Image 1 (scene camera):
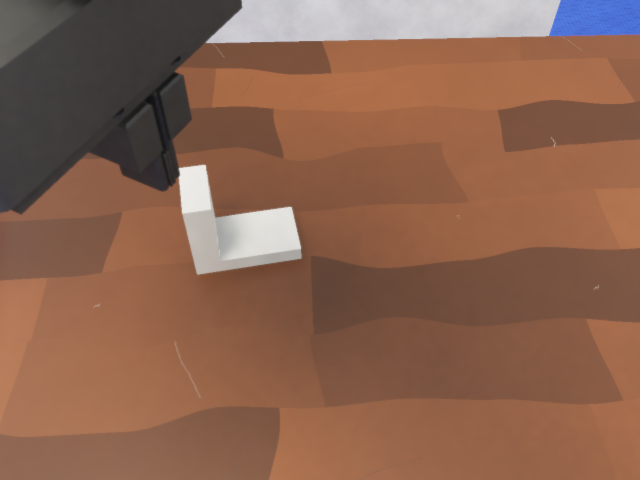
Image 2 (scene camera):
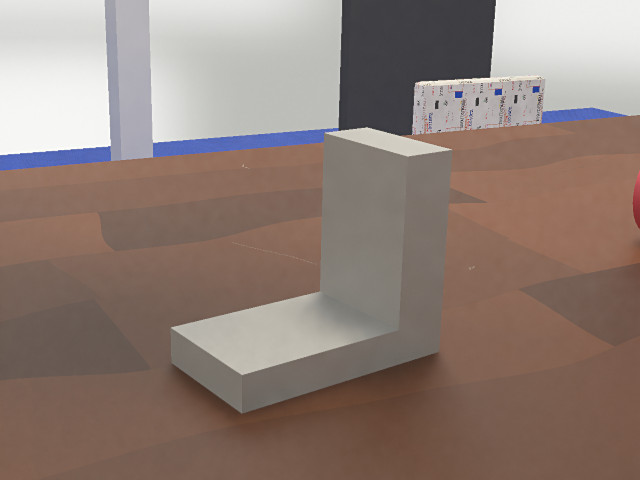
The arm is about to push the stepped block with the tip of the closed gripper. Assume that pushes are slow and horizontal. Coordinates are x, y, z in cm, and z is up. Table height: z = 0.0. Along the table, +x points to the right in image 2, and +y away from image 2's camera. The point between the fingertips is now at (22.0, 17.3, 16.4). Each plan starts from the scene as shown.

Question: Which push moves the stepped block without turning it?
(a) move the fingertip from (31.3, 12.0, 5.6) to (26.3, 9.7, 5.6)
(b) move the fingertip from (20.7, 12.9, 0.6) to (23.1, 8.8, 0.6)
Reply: (a)
